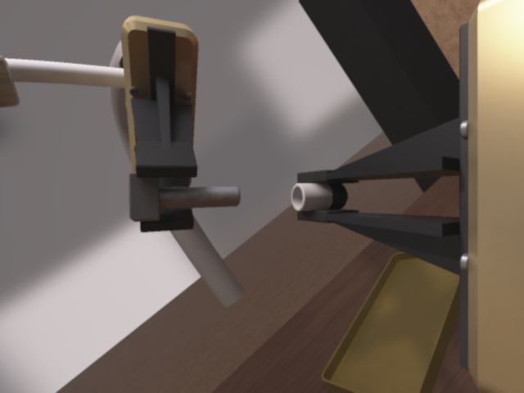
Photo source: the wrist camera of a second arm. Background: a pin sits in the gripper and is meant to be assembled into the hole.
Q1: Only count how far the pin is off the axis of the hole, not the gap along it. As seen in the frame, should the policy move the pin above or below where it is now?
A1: Below
